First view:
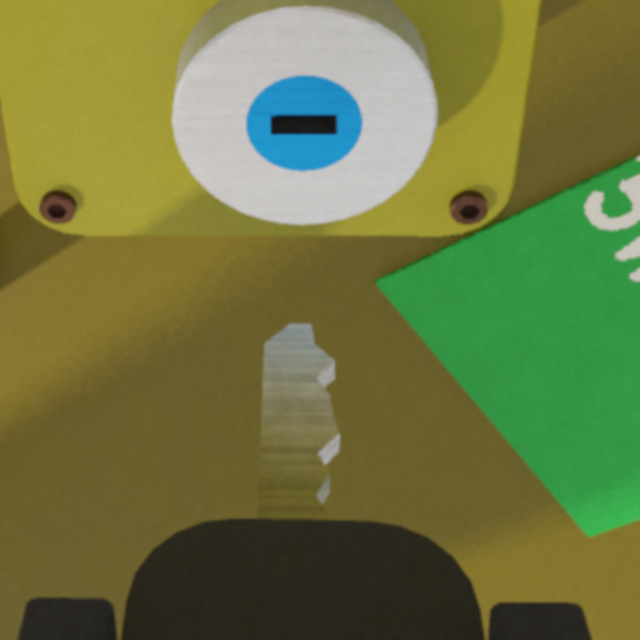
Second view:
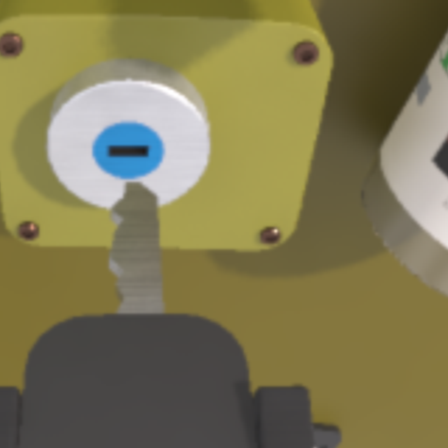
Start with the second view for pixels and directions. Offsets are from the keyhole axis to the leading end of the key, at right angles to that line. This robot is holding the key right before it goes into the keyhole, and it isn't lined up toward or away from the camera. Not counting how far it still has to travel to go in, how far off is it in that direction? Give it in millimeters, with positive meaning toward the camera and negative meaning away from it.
+10.2 mm
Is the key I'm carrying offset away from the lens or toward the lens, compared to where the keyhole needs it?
It's offset toward the lens.
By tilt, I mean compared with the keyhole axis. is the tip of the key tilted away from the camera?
no
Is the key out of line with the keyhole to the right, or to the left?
right
